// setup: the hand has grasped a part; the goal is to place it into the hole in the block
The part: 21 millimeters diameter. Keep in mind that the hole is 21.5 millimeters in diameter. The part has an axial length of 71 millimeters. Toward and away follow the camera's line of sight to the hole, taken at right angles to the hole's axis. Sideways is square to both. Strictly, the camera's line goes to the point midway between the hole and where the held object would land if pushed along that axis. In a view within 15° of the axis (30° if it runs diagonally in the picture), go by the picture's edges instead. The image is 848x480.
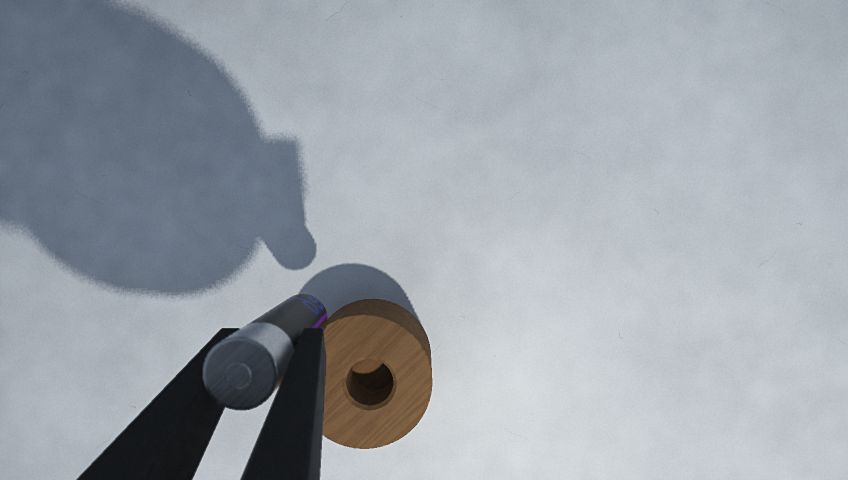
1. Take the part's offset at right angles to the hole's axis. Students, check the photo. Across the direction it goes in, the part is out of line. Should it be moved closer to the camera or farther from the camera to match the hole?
Farther

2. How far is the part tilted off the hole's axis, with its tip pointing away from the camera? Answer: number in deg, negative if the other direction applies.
0

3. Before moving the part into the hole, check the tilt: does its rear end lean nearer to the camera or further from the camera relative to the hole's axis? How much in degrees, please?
0°
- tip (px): (303, 318)
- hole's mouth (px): (369, 383)
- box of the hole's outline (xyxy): [345, 360, 392, 406]
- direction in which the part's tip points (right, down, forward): [0.00, -0.06, 1.00]
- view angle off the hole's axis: 21°
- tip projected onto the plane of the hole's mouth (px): (309, 312)
